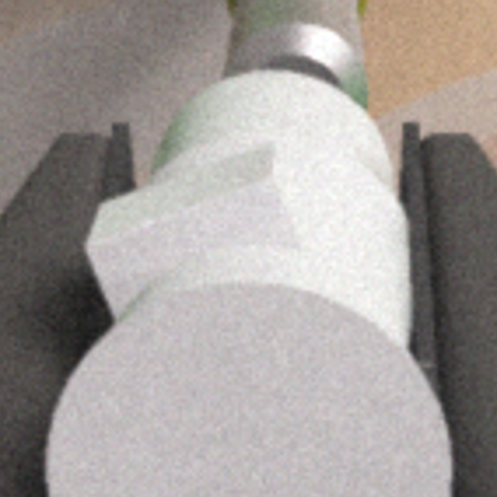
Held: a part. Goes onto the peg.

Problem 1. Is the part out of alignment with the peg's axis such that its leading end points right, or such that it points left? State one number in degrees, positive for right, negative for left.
0
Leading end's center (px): (272, 185)
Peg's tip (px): (294, 102)
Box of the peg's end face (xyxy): [244, 53, 344, 150]
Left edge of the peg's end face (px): (244, 100)
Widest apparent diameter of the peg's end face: 100 px
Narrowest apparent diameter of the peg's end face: 96 px
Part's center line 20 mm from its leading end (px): (262, 311)
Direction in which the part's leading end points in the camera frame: [0.01, -0.18, 0.98]
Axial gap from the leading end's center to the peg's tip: 1.8 cm
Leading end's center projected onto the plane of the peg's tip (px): (276, 107)
